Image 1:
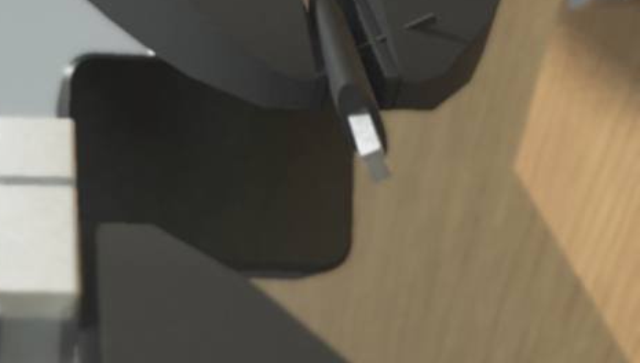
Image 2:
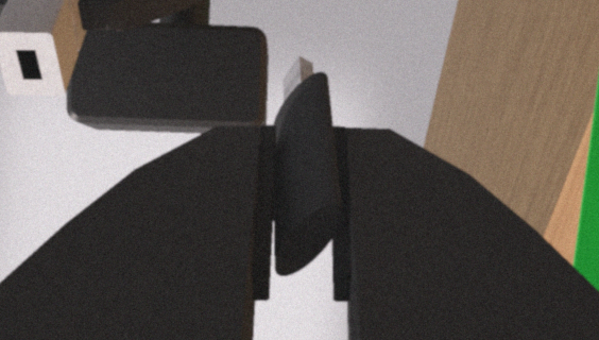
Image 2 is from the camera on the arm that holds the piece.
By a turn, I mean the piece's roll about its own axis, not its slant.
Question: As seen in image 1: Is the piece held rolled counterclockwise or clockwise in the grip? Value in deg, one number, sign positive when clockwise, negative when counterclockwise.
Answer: -30.8
